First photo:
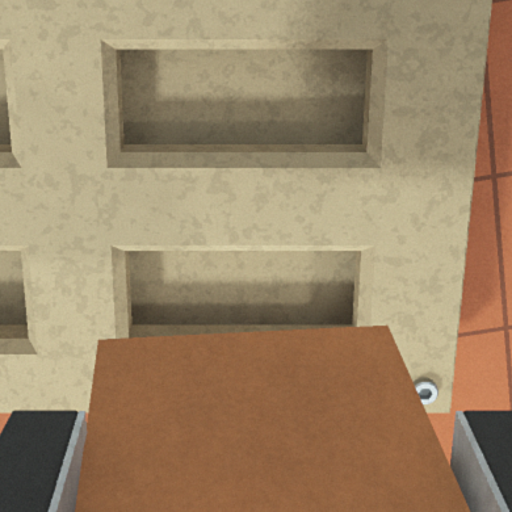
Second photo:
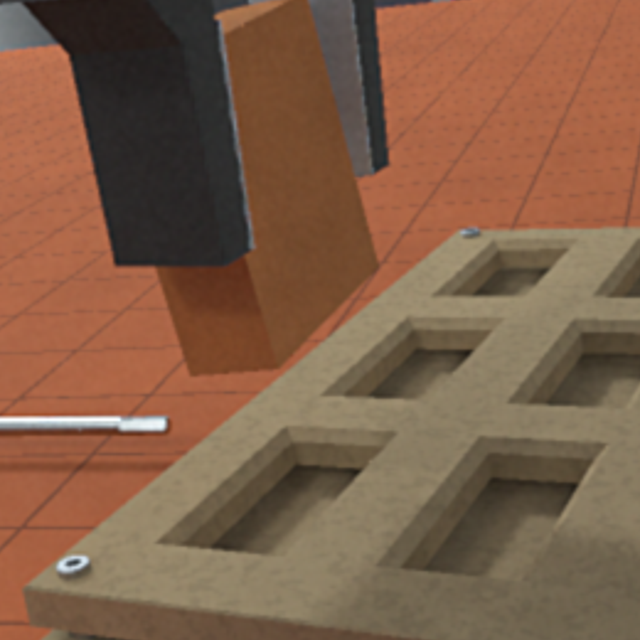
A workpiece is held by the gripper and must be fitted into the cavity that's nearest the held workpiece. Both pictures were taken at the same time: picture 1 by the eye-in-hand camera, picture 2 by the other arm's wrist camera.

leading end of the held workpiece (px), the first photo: (244, 375)
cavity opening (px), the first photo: (243, 301)
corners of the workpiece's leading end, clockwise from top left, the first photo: (98, 338), (387, 324), (378, 408), (105, 424)
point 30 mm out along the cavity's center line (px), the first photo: (247, 418)
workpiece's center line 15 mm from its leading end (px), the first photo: (257, 467)
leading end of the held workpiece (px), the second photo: (290, 318)
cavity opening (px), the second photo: (284, 484)
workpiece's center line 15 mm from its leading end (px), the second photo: (263, 226)
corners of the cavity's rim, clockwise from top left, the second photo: (172, 538), (291, 430), (384, 435), (276, 549)
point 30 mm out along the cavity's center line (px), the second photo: (257, 303)
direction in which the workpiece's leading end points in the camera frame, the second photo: [0.27, 0.92, 0.30]
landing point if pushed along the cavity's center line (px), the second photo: (313, 485)
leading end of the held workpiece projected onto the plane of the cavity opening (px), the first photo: (241, 275)
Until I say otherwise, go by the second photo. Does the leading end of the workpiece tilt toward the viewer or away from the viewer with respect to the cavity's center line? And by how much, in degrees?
away, 1°
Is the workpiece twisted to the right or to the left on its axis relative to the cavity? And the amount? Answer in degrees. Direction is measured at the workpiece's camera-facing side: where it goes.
0°
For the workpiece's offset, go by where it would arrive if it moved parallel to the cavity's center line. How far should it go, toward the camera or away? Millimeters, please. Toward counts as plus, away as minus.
-2.1 mm
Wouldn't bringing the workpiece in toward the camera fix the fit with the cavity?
No
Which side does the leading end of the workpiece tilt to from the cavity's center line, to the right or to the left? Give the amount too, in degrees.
right, 8°
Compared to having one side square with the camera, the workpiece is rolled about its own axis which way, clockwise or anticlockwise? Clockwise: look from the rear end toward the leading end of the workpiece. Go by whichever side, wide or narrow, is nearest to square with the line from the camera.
clockwise
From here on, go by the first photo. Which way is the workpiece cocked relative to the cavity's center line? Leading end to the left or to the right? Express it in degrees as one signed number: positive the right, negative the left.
-4
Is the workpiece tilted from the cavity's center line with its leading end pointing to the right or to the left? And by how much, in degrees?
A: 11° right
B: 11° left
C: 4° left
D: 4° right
C
